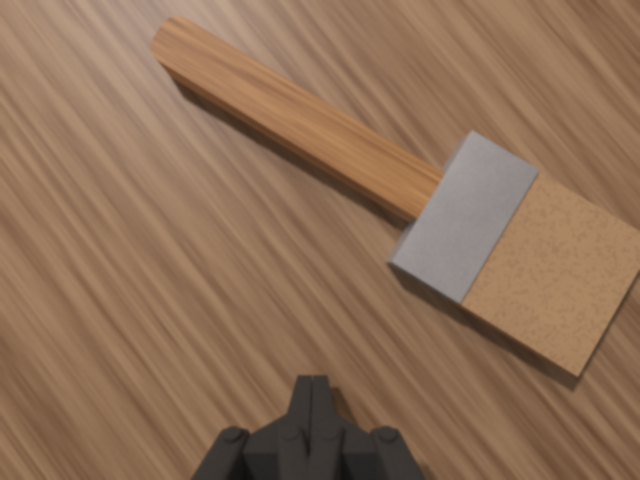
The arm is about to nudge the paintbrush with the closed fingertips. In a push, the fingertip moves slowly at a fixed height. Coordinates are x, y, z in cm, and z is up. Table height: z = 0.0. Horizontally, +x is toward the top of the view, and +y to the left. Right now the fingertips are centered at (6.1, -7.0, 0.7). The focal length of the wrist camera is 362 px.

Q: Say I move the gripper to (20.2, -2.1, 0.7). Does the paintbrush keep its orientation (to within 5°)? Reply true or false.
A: false

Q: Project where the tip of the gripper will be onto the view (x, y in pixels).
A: (180, 0)

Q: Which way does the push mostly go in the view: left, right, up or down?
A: up

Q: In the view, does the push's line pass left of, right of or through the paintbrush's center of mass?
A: Left of it

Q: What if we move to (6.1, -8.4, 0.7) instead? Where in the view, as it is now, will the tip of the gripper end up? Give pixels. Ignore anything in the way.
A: (355, 393)

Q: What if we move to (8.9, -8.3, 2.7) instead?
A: (357, 320)

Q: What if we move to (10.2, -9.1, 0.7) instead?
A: (373, 275)

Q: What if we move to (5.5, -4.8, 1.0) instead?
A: (248, 415)
